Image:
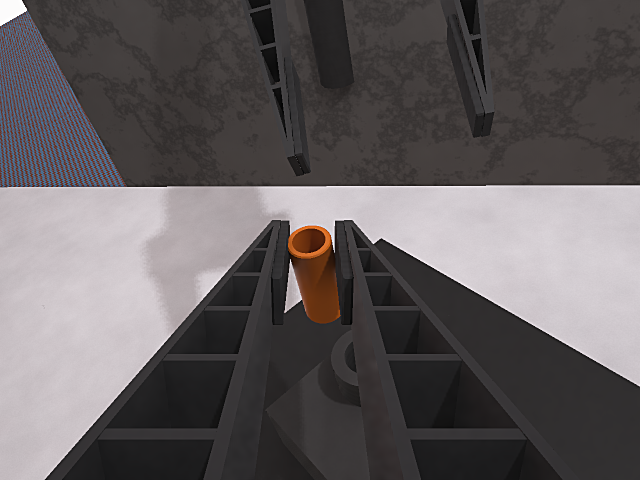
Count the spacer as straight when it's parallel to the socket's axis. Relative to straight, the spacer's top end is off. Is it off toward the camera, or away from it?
toward

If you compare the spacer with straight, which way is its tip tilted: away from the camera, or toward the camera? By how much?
Away from the camera, 4.6 degrees

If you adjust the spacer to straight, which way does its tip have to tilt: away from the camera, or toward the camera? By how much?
Toward the camera, 4.6 degrees

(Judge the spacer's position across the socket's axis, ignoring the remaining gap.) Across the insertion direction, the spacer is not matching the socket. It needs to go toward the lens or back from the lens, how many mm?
Toward the lens, 5 mm.

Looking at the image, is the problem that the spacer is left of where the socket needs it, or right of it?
It's left of it.

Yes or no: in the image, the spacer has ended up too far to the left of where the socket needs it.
Yes

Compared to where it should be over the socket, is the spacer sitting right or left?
left

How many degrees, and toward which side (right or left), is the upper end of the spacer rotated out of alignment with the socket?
1.9° to the right

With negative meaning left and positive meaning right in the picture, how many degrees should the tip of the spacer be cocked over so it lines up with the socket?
1.9°
